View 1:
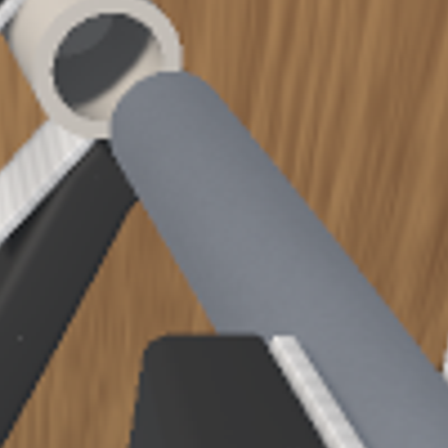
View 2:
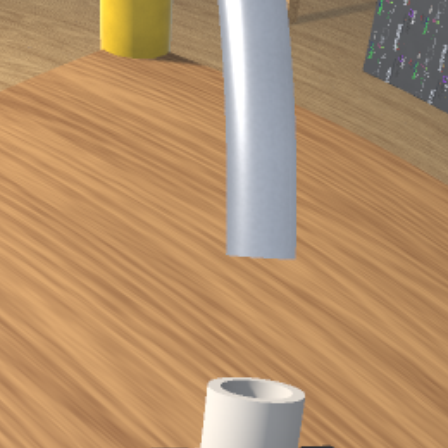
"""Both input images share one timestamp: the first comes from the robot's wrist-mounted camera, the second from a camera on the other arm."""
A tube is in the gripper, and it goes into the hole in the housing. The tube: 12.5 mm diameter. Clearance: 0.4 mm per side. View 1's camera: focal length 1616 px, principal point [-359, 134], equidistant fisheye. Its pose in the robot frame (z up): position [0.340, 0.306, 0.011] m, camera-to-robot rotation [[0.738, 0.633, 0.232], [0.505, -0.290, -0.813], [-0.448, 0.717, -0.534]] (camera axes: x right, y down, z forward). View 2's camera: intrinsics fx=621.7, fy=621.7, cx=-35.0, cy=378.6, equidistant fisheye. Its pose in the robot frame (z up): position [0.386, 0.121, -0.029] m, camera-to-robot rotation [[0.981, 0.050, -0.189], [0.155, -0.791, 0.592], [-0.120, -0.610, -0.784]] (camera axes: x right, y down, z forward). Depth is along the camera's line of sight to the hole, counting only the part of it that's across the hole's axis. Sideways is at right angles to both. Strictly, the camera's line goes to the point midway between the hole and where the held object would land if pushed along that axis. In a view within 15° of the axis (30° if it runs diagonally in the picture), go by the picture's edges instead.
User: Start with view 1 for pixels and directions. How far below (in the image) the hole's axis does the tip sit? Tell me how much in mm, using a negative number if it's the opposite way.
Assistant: -1.7
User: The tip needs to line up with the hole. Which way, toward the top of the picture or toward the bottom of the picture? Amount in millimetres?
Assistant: Down, 1.7 mm
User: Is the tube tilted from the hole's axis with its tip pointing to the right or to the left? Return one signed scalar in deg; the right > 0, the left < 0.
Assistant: 0.7
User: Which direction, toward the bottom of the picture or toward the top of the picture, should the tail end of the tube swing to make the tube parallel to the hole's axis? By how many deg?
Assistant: Down, 0.9°
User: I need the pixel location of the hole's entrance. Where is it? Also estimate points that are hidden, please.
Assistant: [108, 67]
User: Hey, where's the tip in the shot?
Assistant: [167, 128]
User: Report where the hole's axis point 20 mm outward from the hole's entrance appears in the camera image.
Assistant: [152, 132]
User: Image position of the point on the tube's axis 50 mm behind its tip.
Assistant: [330, 366]
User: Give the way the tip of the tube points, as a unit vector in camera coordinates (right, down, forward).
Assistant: [0.04, -0.36, 0.93]
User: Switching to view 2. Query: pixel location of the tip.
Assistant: [260, 256]
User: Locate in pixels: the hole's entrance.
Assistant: [256, 389]
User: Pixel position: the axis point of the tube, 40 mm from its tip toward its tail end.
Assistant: [255, 34]
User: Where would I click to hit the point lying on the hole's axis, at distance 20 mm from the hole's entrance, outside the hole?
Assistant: [266, 275]
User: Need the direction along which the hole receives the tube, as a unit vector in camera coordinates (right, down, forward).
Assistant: [0.00, 0.97, 0.24]
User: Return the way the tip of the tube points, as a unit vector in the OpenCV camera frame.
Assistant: [0.02, 0.97, 0.23]
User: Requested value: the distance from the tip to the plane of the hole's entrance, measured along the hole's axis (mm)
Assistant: 23.1 mm
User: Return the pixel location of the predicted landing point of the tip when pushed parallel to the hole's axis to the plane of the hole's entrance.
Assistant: [250, 386]
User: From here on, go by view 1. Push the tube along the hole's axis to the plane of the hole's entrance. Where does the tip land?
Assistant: [114, 53]
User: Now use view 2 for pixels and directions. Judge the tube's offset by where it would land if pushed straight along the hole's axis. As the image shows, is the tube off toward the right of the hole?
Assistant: No
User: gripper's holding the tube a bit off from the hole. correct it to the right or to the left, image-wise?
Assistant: to the right
